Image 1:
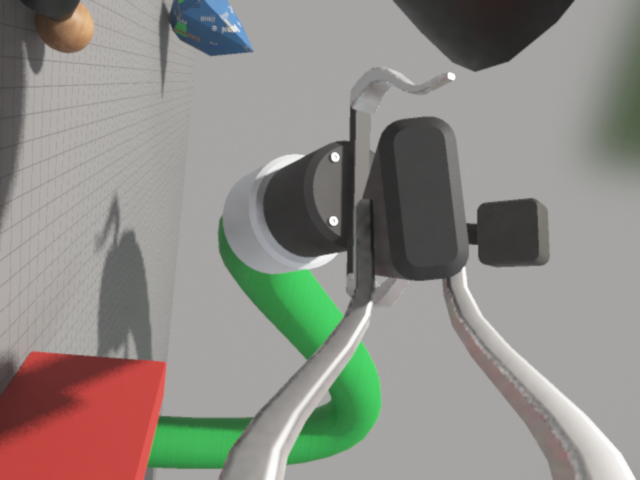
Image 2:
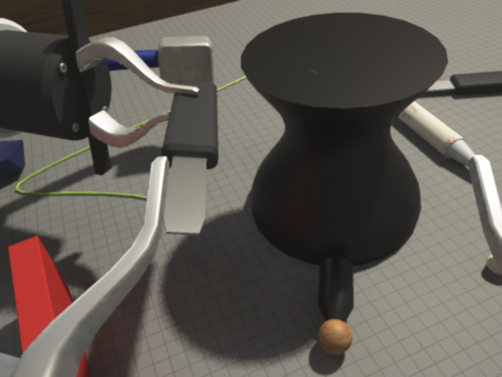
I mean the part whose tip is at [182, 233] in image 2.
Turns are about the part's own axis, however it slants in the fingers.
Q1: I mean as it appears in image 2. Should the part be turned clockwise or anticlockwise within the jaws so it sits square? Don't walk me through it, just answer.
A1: anticlockwise

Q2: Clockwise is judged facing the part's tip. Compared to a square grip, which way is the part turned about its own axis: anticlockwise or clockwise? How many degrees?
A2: 6° clockwise

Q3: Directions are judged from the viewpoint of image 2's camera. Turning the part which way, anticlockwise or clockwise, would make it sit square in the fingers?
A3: anticlockwise
